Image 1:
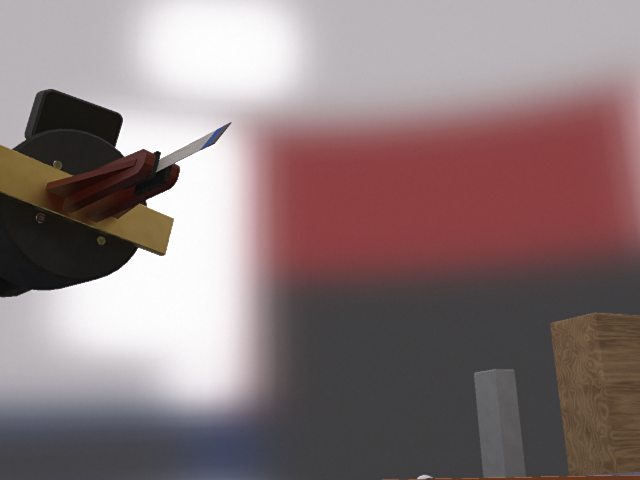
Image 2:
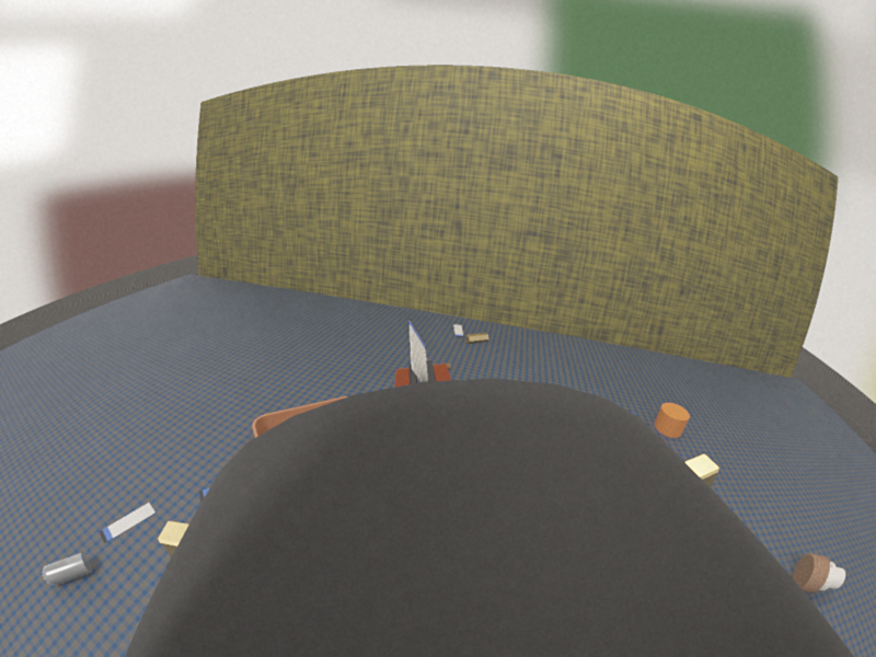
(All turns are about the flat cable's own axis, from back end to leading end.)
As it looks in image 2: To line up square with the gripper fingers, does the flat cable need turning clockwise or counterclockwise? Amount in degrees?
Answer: Clockwise, 24°
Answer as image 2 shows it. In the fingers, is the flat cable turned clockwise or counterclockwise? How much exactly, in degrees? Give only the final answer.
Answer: Counterclockwise, 24°
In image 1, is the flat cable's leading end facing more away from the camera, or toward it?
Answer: Toward
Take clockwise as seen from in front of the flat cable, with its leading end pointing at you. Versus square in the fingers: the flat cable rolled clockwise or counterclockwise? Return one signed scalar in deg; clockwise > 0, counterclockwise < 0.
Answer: 24
